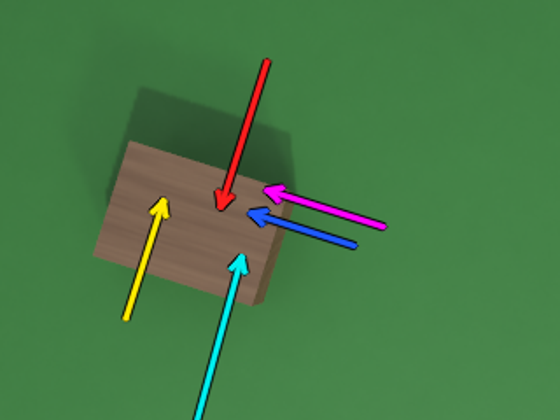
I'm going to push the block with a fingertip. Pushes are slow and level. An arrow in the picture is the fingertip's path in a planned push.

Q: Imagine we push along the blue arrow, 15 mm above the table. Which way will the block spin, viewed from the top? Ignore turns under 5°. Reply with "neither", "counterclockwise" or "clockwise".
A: counterclockwise

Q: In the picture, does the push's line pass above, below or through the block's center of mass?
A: Above it

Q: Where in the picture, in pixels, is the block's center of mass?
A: (198, 224)

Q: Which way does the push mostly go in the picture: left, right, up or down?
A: left

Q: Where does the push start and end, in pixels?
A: From (354, 245) to (251, 213)
